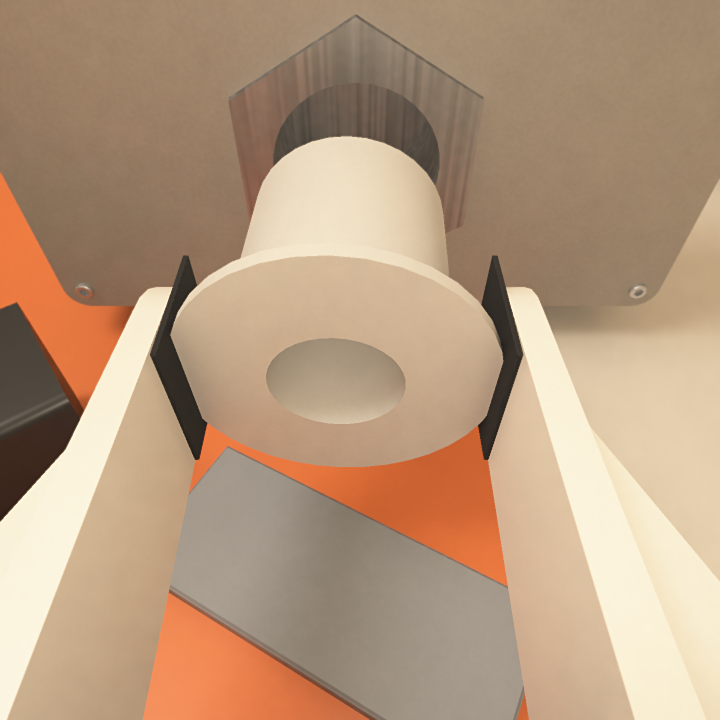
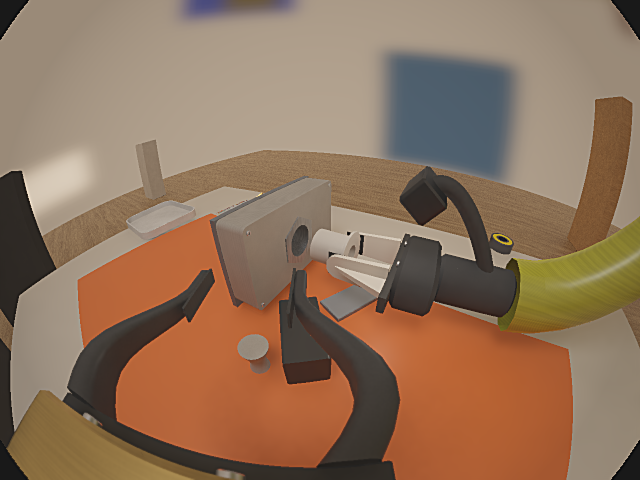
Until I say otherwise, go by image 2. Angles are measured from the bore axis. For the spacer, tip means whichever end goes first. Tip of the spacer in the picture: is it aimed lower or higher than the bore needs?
higher
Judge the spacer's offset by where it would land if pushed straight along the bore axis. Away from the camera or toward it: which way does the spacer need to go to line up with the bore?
away
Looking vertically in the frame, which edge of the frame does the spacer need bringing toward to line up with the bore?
The bottom edge
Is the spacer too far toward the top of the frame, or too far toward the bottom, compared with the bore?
Too far toward the top
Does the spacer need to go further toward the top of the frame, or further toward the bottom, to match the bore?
Further toward the bottom
